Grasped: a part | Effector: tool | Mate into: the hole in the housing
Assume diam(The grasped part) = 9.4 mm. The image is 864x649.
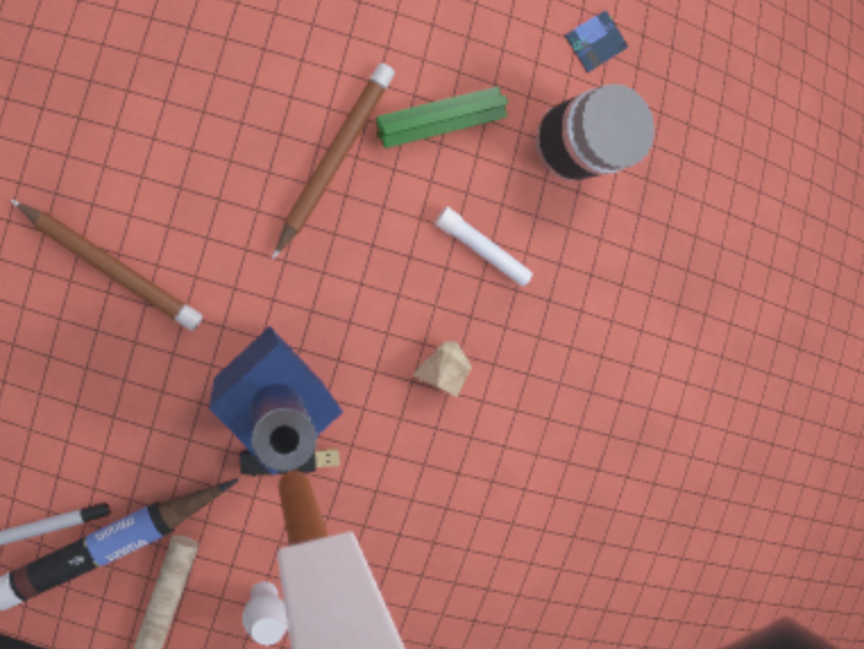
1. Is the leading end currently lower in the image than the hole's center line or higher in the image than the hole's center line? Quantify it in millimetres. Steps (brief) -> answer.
Leading end at (290, 470), hole at (284, 440)
Gap along the axis ≈ 16.8 mm
Pushed straight in, it lands at (286, 457)
Its miss has a component of 16.9 px toward the bottom of the picture
Scale that way ≈ 2.92 px/mm
Offset = 16.9 / 2.92 = 5.8 mm
=> Lower, 5.8 mm
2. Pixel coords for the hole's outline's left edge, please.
(269, 440)
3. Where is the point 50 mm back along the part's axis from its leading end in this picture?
(303, 521)
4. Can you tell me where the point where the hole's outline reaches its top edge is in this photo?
(284, 425)
